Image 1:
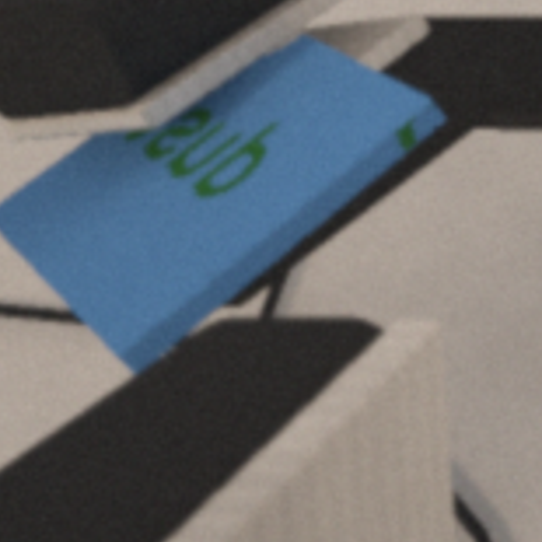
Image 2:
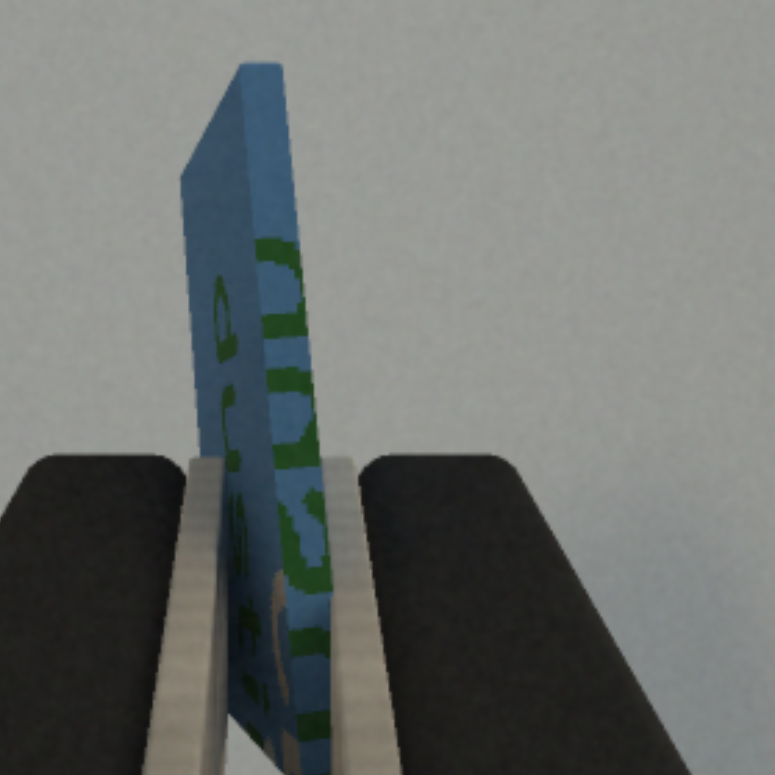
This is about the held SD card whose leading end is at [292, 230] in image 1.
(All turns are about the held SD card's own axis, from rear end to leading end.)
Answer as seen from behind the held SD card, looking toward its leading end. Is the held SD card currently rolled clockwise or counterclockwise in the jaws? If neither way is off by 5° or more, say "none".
clockwise

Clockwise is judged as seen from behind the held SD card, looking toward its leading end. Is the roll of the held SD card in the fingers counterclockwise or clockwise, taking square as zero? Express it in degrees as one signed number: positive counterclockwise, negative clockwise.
-11

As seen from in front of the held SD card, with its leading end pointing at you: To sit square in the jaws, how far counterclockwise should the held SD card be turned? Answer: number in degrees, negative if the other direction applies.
-11

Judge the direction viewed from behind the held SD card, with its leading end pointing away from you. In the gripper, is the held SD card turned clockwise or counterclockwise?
clockwise
